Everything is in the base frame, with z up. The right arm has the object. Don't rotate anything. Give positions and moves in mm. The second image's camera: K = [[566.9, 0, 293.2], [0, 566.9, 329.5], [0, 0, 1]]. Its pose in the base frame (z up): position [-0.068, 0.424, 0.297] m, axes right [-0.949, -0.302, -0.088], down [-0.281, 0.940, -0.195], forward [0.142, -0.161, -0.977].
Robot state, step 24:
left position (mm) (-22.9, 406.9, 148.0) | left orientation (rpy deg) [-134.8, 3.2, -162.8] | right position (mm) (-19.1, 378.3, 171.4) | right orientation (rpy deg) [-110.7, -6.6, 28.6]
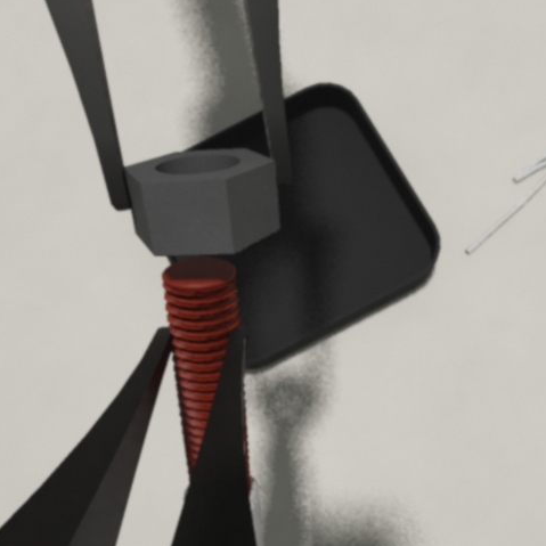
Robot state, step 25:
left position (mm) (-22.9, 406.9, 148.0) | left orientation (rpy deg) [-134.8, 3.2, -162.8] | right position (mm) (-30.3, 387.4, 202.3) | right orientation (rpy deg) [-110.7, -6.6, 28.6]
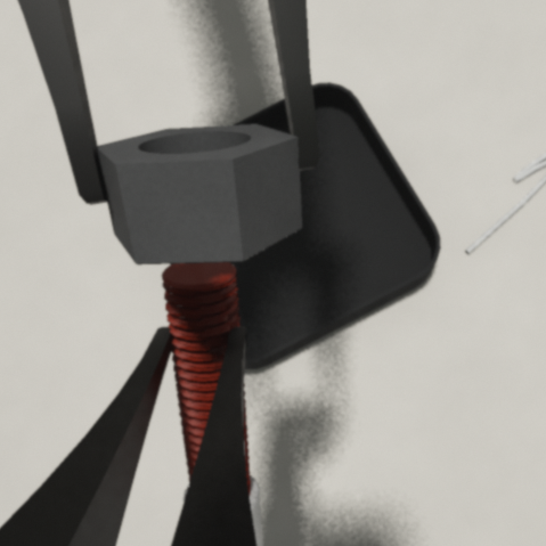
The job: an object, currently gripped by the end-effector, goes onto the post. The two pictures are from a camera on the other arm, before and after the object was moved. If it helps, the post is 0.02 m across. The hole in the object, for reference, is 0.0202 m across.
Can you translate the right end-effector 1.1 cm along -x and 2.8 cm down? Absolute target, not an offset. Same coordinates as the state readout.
(-41.3, 387.4, 174.3)
